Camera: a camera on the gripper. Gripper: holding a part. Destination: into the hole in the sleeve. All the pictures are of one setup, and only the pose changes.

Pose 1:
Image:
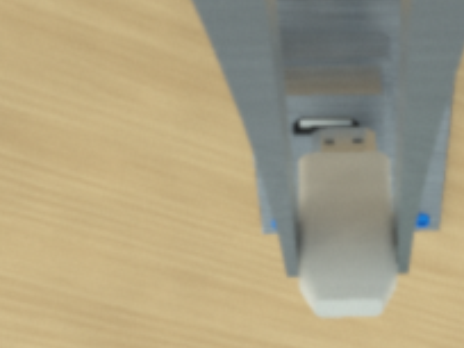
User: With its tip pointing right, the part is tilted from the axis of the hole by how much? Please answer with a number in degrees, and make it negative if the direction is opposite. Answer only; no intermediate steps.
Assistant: -1
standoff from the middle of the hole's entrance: 1.9 mm

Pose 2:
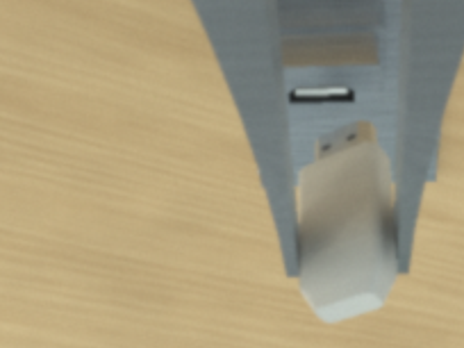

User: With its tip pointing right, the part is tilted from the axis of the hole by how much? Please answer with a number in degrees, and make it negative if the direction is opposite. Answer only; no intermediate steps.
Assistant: 0
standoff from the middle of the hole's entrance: 9.2 mm

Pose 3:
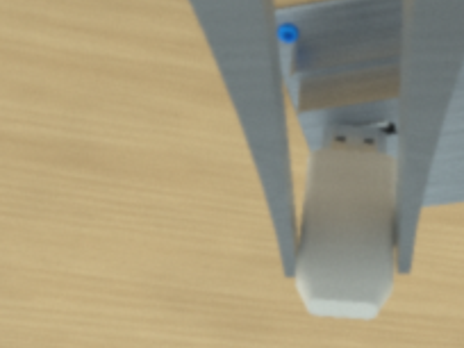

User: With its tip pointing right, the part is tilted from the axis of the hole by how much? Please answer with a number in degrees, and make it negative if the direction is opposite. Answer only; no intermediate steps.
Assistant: 3
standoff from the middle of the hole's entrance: 0.5 mm

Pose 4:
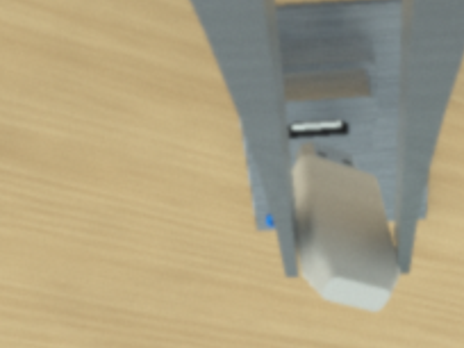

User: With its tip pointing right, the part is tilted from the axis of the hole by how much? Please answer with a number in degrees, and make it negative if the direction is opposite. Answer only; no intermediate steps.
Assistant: -4
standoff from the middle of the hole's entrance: 9.0 mm

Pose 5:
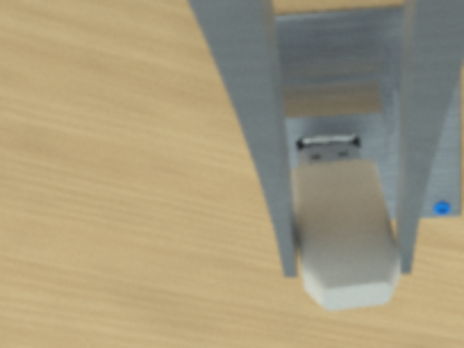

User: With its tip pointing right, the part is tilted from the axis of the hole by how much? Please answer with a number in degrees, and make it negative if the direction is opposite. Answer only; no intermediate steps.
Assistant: -9
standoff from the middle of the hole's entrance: 2.6 mm

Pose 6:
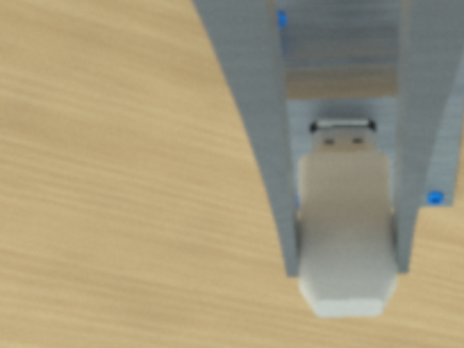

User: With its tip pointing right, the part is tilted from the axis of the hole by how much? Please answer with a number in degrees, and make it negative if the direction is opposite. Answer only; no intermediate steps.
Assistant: 0
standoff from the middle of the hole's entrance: 2.4 mm

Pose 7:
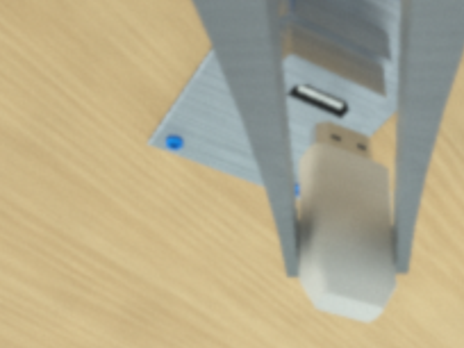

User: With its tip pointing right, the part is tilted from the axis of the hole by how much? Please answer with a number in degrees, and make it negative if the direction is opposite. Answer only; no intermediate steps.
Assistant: 1
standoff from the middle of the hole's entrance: 9.8 mm
